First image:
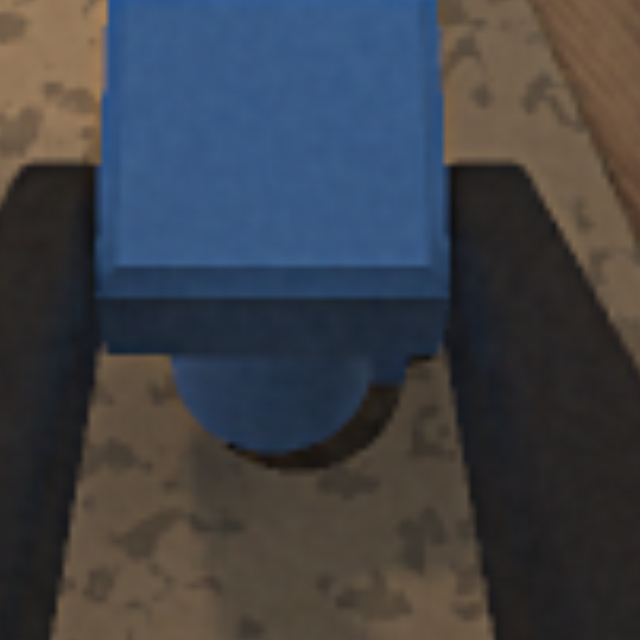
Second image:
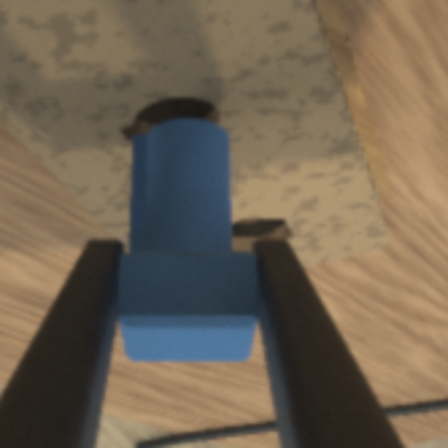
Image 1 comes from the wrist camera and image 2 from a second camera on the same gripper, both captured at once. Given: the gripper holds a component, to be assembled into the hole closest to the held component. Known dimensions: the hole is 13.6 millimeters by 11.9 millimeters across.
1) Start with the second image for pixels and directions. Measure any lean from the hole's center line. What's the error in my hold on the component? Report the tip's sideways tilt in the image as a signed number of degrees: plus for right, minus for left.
6.2°

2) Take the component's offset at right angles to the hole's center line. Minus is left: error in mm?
1.2 mm

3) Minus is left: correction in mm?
-1.2 mm

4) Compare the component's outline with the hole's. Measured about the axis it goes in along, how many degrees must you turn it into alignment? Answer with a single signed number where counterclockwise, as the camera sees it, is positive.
+17.9 degrees
